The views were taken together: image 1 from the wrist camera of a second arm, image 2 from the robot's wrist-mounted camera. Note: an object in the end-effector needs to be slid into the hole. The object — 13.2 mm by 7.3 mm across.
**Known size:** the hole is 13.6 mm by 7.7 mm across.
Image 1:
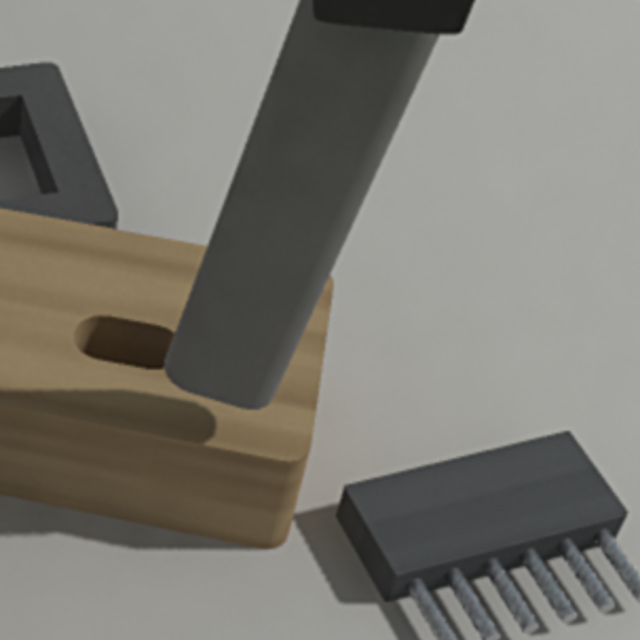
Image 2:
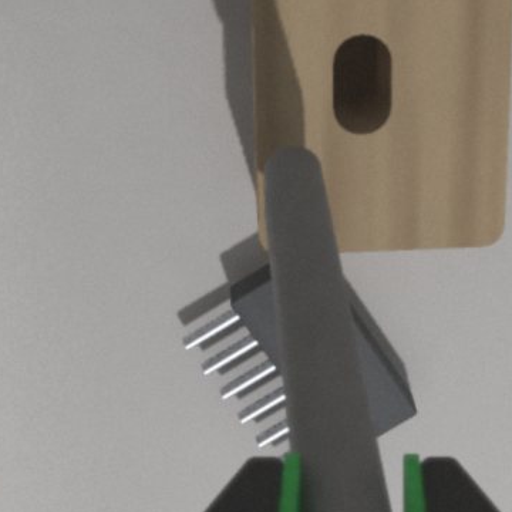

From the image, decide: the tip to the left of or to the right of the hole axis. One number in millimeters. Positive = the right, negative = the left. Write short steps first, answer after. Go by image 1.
Tip at (219, 377), hole at (128, 342)
Gap along the axis ≈ 7.2 mm
Pushed straight in, it lands at (211, 418)
Its miss has a component of 94.2 px to the right
Scale that way ≈ 8.36 px/mm
Offset = 94.2 / 8.36 = 11.3 mm
So: +11.3

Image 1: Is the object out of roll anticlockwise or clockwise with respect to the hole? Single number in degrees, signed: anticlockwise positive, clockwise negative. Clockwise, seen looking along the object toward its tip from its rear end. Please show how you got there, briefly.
Across its tip, its midline runs from (165, 361) to (274, 394)
Matched to the hole, that would run from (165, 361) to (274, 394)
So it's rolled about 0°
So: 0

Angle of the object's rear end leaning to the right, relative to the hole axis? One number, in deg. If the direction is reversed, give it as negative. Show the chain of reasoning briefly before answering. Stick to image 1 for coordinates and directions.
Tip at (219, 377)
30 mm back along its center line: (298, 187)
If it were straight, that would be at (256, 180)
The difference has a component of 43.0 px to the right
At about 9.94 px/mm, that's 43.0 / 9.94 = 4.3 mm
Its rear end leans asin(4.3 / 30) = 8° that way, so its tip points to the left
So: +8

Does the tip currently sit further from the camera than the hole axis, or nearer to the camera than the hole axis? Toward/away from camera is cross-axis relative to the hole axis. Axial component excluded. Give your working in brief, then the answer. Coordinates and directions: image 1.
Image 1: tip at (219, 377), hole at (128, 342)
Image 2: tip at (292, 192), hole at (362, 85)
Let g be the gap along the axis, d the offset away from image 1's camera, and s the offset to the right in image 1
s ≈ 11.3 mm
In image 1 it looks -2.8 mm out along the axis: 0.69 g + 0.72 d - 0.03 s = -2.8
In image 2 it looks -13.4 mm across the axis (right is positive): 0.95 d - 0.32 s = -13.4
Solving: g = 7.2 mm, d = -10.3 mm
So: Nearer
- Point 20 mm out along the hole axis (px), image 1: (143, 222)
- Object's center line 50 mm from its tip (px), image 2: (334, 461)
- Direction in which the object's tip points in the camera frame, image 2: [-0.11, -0.43, 0.90]
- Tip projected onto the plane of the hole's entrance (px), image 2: (289, 172)
